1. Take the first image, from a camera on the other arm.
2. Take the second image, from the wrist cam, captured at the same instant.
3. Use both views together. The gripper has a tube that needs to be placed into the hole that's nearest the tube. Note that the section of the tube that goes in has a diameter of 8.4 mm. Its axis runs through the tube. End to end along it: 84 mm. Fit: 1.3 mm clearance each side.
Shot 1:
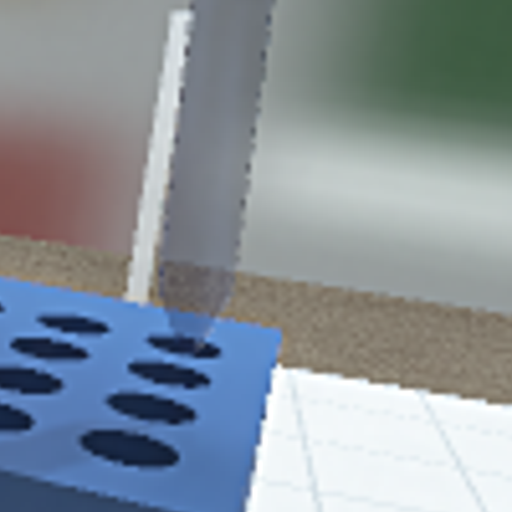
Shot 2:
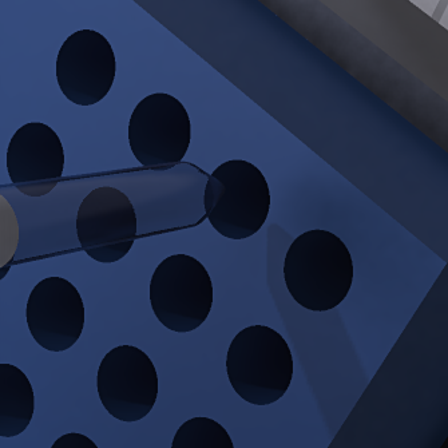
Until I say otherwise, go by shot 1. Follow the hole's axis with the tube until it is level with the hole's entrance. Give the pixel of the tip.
(175, 418)
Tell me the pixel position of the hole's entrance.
(151, 407)
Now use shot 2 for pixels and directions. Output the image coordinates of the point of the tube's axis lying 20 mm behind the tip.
(120, 205)
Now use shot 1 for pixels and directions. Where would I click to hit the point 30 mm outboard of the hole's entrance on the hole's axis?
(193, 161)
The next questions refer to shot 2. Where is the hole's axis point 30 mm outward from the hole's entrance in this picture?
(73, 199)
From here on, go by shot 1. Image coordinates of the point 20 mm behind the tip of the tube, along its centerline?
(208, 184)
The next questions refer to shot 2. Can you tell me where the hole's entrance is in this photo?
(236, 199)
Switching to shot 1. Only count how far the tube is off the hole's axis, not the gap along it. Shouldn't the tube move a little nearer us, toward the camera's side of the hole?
No
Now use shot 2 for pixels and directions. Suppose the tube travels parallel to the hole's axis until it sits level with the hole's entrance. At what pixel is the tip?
(257, 189)
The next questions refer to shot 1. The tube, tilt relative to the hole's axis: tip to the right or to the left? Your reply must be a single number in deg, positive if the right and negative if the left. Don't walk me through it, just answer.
+3
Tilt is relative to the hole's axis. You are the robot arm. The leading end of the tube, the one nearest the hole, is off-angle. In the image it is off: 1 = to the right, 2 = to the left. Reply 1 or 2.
1
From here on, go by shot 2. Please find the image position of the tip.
(218, 188)
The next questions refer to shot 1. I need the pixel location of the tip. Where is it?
(187, 350)
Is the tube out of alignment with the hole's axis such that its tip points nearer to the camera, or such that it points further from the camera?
further
